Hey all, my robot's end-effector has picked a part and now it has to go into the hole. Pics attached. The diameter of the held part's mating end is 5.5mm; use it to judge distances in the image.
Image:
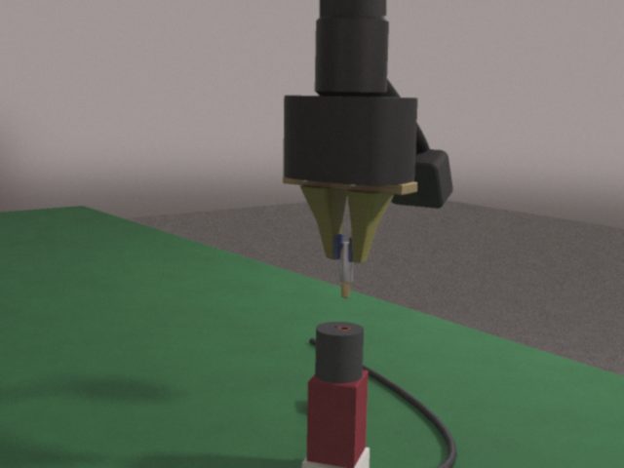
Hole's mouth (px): (344,328)
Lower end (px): (345,297)
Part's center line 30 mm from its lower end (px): (346,251)
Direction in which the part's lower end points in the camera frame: [-0.02, 0.99, 0.16]
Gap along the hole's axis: 20.5 mm
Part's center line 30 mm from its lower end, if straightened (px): (346,251)
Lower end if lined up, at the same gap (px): (345,297)
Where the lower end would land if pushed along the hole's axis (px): (344,328)
